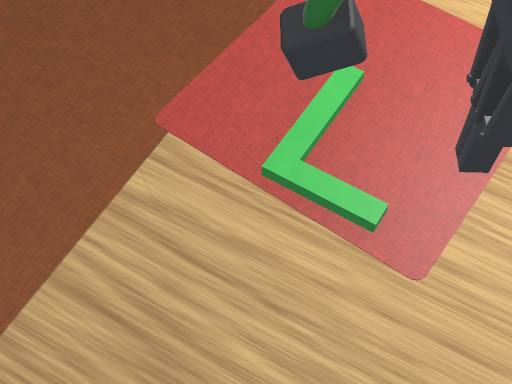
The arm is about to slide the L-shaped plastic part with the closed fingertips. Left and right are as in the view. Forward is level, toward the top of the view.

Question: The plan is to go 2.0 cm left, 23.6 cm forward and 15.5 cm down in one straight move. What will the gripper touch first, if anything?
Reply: Nothing
